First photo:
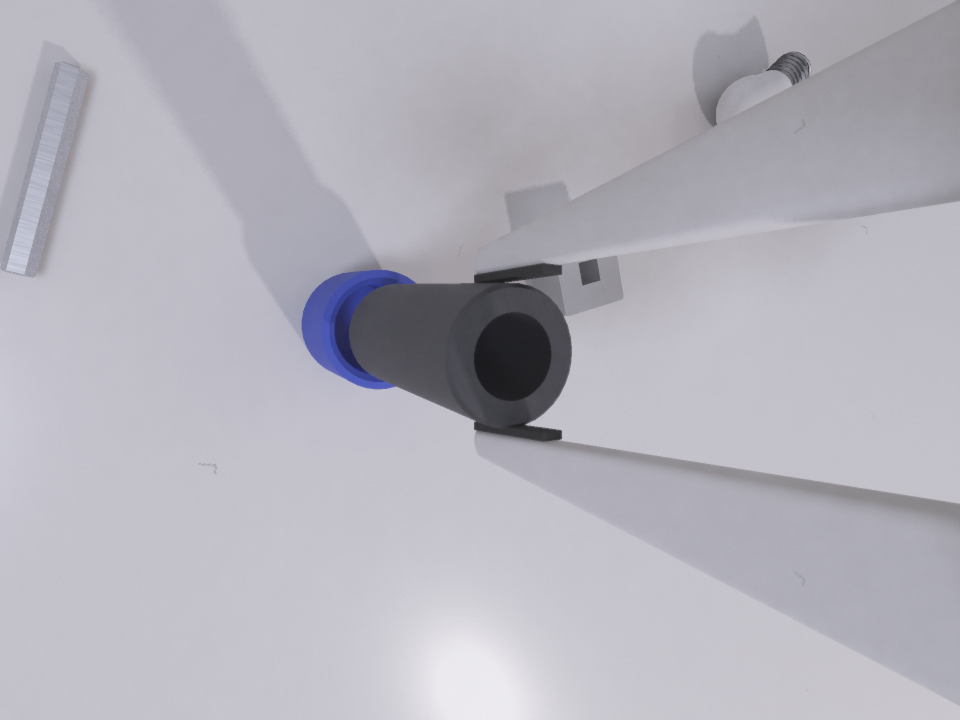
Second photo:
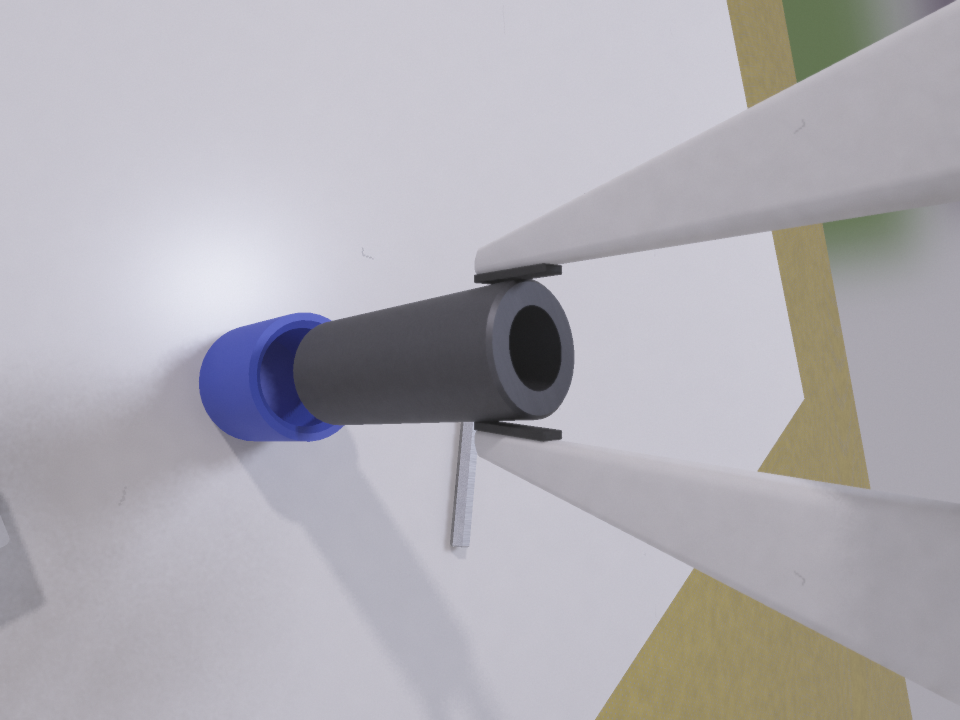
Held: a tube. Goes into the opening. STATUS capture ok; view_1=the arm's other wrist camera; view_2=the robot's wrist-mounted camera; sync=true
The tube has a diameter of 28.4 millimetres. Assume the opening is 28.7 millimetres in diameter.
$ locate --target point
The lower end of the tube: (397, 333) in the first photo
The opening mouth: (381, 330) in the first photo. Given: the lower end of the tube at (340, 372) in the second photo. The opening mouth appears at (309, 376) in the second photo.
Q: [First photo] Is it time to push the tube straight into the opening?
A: Yes. It's lined up and straight, so slide it straight in.
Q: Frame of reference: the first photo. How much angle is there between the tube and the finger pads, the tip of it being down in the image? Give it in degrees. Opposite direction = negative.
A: -5
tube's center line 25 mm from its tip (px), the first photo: (430, 340)
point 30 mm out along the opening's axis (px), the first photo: (416, 337)
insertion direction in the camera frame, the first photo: [-0.44, -0.09, 0.89]
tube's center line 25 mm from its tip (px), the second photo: (399, 365)
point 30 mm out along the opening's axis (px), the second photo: (375, 368)
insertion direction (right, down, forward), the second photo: [-0.73, 0.09, 0.67]
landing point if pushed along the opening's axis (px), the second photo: (310, 376)
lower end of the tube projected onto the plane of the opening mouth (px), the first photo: (381, 330)
